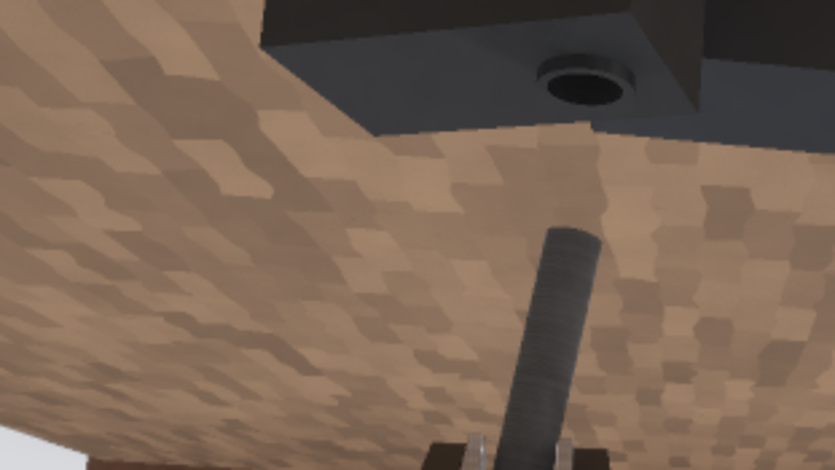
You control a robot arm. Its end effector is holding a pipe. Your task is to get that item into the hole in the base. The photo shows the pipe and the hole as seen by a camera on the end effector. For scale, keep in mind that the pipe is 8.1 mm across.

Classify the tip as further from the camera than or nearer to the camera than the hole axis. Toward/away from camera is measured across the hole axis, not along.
Further
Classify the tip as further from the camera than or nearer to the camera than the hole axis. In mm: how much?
Further, 4.1 mm
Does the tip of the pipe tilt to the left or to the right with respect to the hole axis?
Right
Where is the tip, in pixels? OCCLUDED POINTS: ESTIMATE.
(574, 237)
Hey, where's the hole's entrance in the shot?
(585, 89)
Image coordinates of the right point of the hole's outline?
(623, 93)
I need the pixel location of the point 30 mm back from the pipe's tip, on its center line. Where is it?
(528, 443)
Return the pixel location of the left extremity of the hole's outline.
(547, 86)
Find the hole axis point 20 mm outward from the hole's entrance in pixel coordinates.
(574, 226)
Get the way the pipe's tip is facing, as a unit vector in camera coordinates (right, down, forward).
[0.20, -0.96, 0.18]
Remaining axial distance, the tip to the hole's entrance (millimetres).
20.3 mm
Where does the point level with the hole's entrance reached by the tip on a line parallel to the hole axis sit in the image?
(584, 101)
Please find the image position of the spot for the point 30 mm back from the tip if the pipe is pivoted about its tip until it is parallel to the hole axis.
(558, 448)
